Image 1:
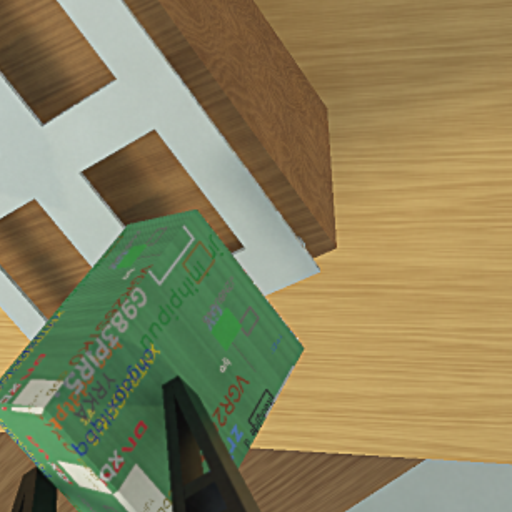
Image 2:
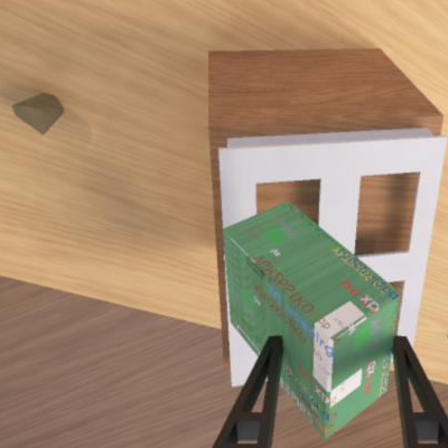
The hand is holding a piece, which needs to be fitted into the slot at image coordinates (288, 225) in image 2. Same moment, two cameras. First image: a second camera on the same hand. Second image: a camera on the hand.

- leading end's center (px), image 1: (214, 282)
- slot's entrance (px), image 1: (162, 211)
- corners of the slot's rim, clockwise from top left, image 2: (255, 183), (321, 178), (317, 262), (257, 268)
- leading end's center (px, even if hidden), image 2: (257, 261)
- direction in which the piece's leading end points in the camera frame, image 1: [0.57, -0.59, 0.58]
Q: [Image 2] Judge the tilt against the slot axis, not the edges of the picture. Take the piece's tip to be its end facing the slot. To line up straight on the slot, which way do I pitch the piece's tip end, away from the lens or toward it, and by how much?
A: Away from the lens, 5°
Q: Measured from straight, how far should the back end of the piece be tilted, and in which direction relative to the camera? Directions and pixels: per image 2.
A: 5°, toward the camera
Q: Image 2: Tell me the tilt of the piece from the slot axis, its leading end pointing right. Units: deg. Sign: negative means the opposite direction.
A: -27
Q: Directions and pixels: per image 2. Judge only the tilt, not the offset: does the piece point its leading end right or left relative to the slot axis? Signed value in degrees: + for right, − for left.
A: -27
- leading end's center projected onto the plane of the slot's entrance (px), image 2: (251, 210)
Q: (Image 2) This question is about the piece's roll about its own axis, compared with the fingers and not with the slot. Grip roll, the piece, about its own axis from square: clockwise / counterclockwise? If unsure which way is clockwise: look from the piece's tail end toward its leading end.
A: clockwise
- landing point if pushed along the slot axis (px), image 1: (226, 211)
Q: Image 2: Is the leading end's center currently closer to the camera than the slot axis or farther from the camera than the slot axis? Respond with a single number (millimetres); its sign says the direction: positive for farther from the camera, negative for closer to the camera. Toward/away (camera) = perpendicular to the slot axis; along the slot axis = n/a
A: -10.9
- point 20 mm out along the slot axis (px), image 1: (149, 252)
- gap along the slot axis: 31.2 mm
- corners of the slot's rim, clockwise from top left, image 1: (78, 172), (154, 128), (246, 249), (168, 285)
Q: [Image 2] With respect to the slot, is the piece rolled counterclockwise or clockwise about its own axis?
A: counterclockwise
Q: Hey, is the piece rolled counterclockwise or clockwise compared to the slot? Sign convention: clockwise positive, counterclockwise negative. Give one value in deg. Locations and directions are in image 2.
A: -2
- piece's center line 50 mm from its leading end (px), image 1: (93, 459)
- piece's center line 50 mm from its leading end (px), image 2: (350, 355)
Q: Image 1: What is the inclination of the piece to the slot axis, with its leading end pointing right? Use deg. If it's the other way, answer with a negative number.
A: 20
